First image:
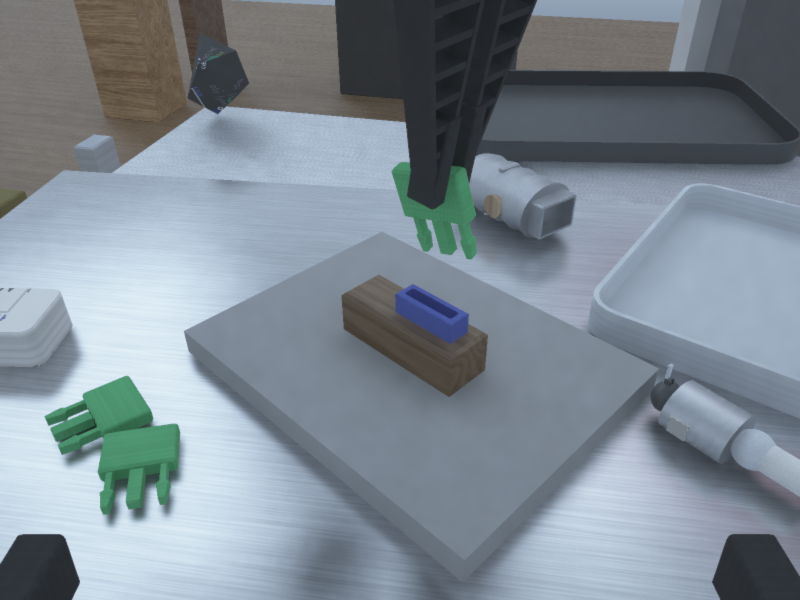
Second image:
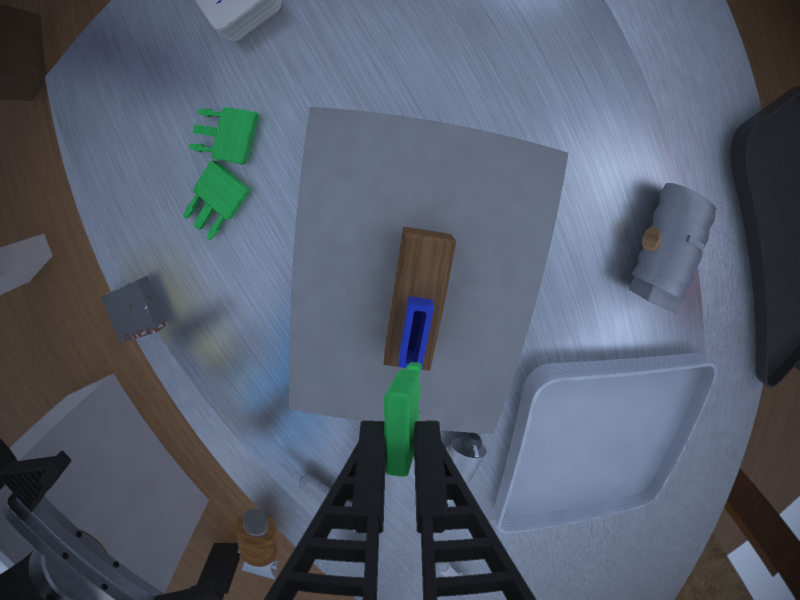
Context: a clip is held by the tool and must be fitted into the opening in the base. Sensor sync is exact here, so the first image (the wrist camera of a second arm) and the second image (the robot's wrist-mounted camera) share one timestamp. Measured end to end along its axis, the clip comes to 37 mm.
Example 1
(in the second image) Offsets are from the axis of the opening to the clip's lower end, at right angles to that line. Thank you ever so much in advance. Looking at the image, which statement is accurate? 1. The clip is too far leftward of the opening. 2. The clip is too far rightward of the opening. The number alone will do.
1
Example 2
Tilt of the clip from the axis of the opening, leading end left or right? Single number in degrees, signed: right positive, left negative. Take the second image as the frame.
10
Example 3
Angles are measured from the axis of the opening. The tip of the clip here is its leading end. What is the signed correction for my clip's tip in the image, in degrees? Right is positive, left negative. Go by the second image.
-10°
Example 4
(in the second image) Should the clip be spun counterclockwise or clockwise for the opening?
Clockwise
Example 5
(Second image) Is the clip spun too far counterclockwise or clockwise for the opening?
Counterclockwise
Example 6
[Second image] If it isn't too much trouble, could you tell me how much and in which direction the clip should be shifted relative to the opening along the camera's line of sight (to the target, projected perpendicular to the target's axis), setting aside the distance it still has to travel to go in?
8.3 mm toward the camera
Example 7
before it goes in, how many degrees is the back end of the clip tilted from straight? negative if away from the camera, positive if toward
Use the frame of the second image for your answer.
+11°
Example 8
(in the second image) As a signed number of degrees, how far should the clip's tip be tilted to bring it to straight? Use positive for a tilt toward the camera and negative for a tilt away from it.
+11°
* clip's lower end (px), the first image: [449, 252]
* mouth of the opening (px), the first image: [431, 303]
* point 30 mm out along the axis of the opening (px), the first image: [432, 240]
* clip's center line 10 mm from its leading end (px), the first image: [443, 230]
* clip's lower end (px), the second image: [415, 390]
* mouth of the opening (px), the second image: [415, 338]
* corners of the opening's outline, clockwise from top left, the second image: [414, 310], [427, 312], [416, 364], [404, 363]
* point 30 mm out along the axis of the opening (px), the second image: [418, 373]
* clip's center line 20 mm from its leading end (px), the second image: [406, 413]
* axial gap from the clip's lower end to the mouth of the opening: 28.2 mm
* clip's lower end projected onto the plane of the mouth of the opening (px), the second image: [413, 355]
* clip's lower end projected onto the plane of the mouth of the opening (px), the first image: [446, 311]
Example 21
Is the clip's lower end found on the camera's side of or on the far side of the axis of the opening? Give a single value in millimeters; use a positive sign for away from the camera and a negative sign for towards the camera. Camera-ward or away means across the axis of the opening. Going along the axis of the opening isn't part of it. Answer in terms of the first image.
-5.4
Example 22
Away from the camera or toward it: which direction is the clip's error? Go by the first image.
Toward the camera.
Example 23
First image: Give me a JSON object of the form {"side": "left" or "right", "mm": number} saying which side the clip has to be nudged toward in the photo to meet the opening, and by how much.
{"side": "left", "mm": 6.5}
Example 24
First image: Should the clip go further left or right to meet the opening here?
left
